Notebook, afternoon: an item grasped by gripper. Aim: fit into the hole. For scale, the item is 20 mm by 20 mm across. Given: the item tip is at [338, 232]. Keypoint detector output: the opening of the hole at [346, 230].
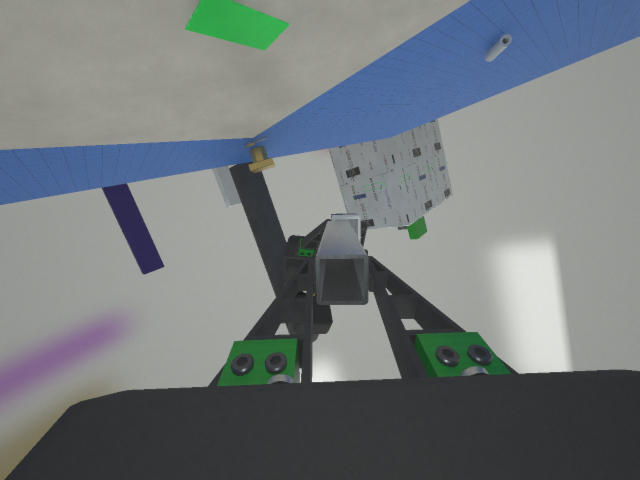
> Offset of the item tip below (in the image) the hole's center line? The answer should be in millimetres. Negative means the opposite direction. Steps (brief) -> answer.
Leading end at [338, 232], hole at [346, 230]
Gap along the axis ≈ 2.8 mm
Pushed straight in, it lands at [338, 231]
Its miss has a component of 1.0 px toward the bottom of the picture
Scale that way ≈ 1.1 px/mm
Offset = 1.0 / 1.1 = 0.9 mm
Answer: 0.9
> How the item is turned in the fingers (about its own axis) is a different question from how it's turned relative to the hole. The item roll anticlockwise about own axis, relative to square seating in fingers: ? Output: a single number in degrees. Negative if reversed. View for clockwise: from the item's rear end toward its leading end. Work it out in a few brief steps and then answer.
Across its leading end, its midline runs from [327, 232] to [349, 231]
Square in the fingers, that would run from [327, 232] to [349, 231]
So it's rolled about 0°
Answer: 0
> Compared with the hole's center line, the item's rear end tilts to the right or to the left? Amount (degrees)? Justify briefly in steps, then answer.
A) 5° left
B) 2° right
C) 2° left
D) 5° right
Leading end at [338, 232]
50 mm back along its center line: [339, 242]
If it were straight, that would be at [342, 242]
The difference has a component of 2.9 px to the left
At about 1.44 px/mm, that's 2.9 / 1.44 = 2.0 mm
Its rear end leans asin(2.0 / 50) = 2° that way, so its leading end points to the right
Answer: C
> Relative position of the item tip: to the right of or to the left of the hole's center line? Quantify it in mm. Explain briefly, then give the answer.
Leading end at [338, 232], hole at [346, 230]
Gap along the axis ≈ 2.8 mm
Pushed straight in, it lands at [338, 231]
Its miss has a component of 8.3 px to the left
Scale that way ≈ 1.11 px/mm
Offset = 8.3 / 1.11 = 7.5 mm
Answer: left, 7.5 mm
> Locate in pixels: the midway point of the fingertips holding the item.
[339, 262]
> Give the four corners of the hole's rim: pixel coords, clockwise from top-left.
[335, 219], [357, 219], [357, 241], [335, 242]
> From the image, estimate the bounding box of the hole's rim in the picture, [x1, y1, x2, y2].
[335, 219, 357, 242]
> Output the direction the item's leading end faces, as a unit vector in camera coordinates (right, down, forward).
[0.05, -0.15, 0.99]
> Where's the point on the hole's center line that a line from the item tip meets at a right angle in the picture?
[346, 231]
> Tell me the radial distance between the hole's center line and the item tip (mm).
7.5 mm
